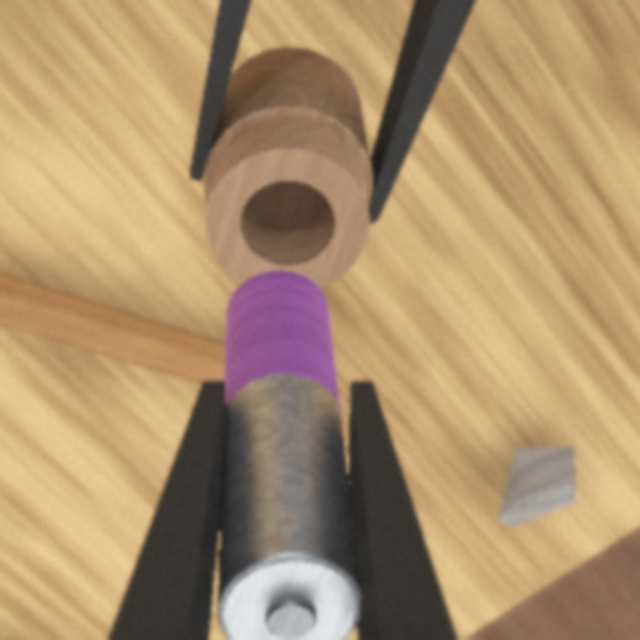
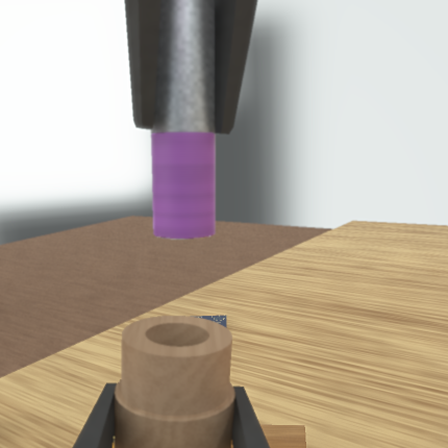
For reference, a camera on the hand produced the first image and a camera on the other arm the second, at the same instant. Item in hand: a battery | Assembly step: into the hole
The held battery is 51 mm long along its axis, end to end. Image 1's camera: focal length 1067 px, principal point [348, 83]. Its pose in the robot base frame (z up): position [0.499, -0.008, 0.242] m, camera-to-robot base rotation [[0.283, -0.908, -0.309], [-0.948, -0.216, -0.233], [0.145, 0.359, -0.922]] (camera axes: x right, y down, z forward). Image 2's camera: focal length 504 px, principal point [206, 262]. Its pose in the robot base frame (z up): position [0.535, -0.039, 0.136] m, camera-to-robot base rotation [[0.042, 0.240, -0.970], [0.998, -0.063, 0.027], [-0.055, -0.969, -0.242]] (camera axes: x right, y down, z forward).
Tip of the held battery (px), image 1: [277, 312]
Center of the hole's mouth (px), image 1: [287, 223]
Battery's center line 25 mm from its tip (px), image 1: [282, 434]
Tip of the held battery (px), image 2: [184, 234]
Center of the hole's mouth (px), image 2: [177, 334]
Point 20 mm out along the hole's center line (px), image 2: [180, 252]
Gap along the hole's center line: 23.8 mm
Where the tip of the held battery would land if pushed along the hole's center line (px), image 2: [180, 331]
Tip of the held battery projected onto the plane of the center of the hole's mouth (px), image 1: [280, 232]
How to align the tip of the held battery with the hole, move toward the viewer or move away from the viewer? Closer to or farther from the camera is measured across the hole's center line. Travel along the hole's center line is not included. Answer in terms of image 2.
Toward
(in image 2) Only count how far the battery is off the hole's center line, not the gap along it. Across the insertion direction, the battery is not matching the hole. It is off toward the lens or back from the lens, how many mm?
Back from the lens, 1.9 mm.
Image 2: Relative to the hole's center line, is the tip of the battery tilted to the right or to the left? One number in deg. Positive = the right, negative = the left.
3
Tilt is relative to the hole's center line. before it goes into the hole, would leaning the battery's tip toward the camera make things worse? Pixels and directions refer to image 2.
yes
